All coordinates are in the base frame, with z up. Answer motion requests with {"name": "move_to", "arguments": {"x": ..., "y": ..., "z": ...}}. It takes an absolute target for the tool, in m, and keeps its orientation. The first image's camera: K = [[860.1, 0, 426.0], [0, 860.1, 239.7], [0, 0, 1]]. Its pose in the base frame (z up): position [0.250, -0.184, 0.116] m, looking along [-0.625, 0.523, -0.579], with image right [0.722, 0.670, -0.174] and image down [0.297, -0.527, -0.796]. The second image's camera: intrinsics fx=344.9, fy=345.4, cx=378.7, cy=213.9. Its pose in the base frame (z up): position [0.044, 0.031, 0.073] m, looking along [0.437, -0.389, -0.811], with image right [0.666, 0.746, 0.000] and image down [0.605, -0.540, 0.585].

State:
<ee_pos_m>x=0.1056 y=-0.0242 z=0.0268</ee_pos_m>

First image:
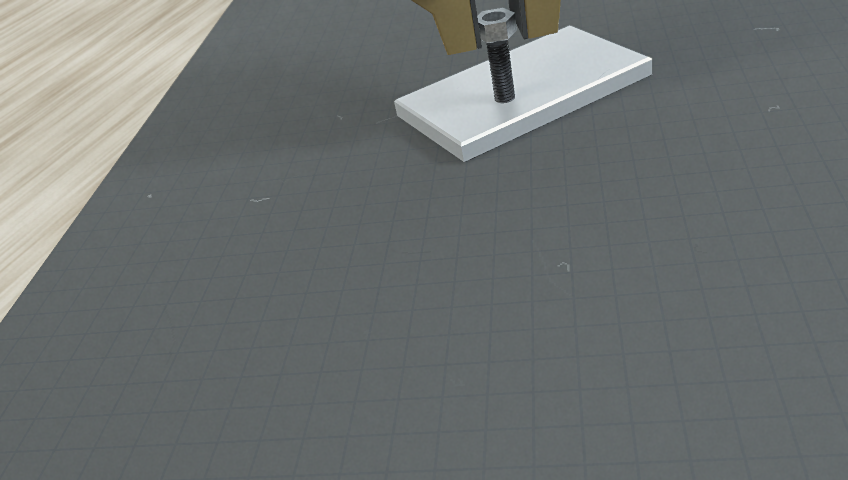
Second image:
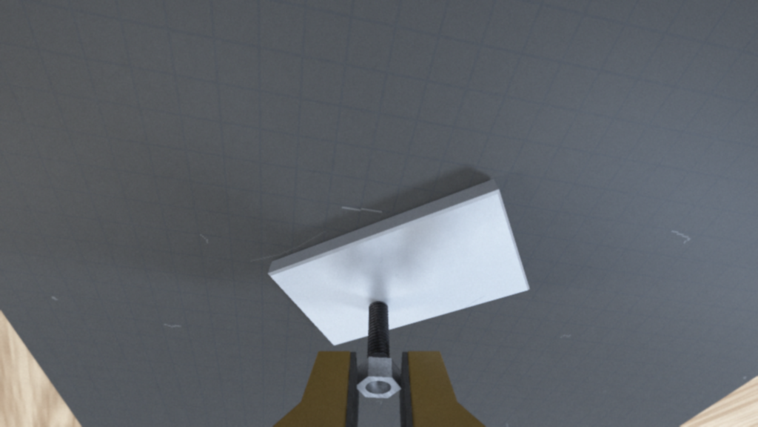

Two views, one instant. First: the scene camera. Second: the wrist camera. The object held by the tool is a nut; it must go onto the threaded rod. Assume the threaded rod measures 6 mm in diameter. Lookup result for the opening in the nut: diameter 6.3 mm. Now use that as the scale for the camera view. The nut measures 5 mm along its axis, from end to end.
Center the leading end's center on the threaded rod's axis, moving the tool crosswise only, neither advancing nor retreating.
{"name": "move_to", "arguments": {"x": 0.1055, "y": -0.0241, "z": 0.0268}}

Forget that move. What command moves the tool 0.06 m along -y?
{"name": "move_to", "arguments": {"x": 0.1056, "y": -0.0842, "z": 0.0268}}
